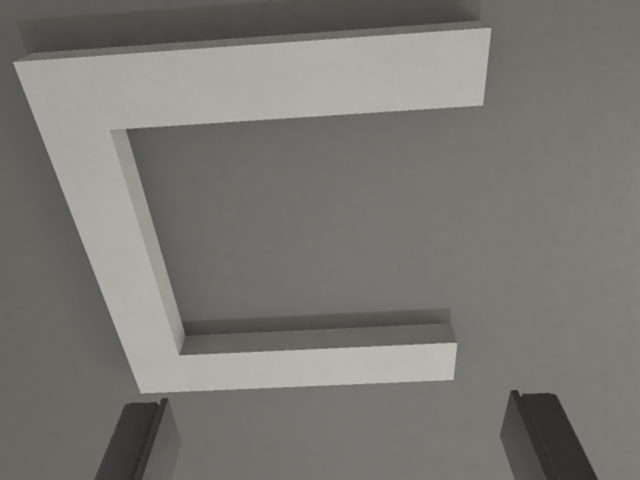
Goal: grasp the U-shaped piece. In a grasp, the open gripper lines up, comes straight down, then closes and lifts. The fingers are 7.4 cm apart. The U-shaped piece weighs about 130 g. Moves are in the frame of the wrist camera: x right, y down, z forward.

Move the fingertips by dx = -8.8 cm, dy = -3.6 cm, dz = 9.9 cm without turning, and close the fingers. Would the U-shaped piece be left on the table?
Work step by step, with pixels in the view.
Open fingertips: [36, 251] and [208, 245]
Their height above the table: 0.8 cm
Way in: clear.
The fingers overlap it by 0.6 cm from their tips.
Width at the pads: 2.4 cm
Once gripped, the pads press on it head-on.
Weight: about 130 g
Center of mass: [236, 245], 4.9 cm horizontally from the middle of where it's gripped
The pads can hold that.
Answer: No
